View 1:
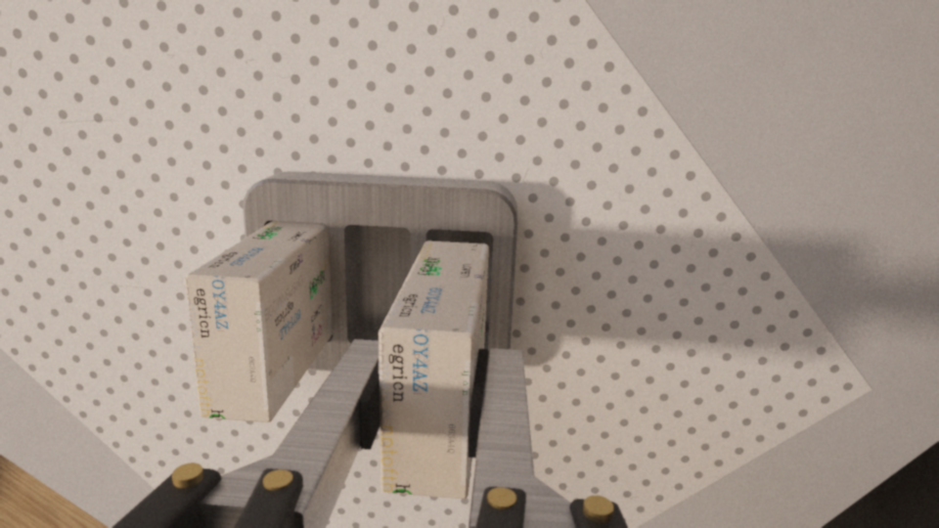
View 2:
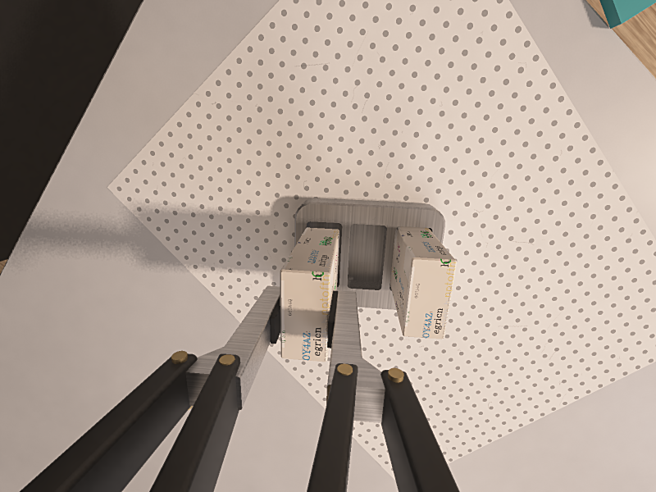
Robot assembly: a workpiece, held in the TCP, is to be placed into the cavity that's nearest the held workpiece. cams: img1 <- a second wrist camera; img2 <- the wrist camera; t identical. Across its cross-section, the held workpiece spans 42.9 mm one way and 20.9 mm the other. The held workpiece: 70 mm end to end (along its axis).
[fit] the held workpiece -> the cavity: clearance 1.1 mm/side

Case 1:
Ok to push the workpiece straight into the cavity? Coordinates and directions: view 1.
Yes. It's lined up and straight, so slide it straight in.
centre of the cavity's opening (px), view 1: [457, 292]
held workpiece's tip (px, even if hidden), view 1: [454, 303]
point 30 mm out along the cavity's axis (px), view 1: [448, 327]
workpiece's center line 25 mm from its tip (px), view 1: [446, 334]
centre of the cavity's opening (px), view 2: [323, 255]
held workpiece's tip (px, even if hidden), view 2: [321, 261]
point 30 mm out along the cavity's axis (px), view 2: [318, 272]
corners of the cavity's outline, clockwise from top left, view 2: [306, 221], [342, 223], [339, 287], [305, 285]
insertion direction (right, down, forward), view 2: [0.08, -0.30, 0.95]
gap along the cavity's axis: 10.7 mm
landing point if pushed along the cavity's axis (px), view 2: [323, 255]
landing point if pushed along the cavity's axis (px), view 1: [457, 292]
